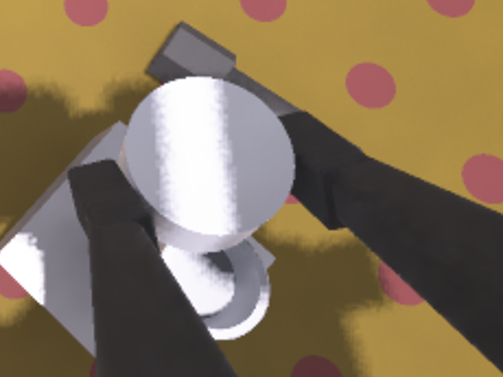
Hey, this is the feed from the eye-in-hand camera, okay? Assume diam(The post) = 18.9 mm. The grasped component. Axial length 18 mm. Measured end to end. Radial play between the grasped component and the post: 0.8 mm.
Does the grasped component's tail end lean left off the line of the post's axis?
Yes

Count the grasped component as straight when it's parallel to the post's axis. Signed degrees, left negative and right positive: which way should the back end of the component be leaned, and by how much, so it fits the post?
+4°

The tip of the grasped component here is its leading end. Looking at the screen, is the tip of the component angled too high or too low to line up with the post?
Too low

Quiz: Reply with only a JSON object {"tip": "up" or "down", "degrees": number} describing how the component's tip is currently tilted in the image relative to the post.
{"tip": "down", "degrees": 11}

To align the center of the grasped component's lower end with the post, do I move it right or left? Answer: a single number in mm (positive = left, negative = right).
-3.5

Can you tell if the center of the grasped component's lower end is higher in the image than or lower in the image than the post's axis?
Higher

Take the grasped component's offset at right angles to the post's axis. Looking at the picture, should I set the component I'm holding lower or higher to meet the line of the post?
lower

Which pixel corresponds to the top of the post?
x=213, y=281

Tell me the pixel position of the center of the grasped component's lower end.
x=191, y=178

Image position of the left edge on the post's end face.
x=157, y=280

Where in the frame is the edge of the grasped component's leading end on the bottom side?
x=201, y=253

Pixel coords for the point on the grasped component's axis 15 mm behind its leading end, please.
x=205, y=157

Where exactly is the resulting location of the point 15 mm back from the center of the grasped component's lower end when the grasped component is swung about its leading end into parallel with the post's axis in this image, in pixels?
x=214, y=175

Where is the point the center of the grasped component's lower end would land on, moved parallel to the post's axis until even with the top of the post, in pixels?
x=181, y=180
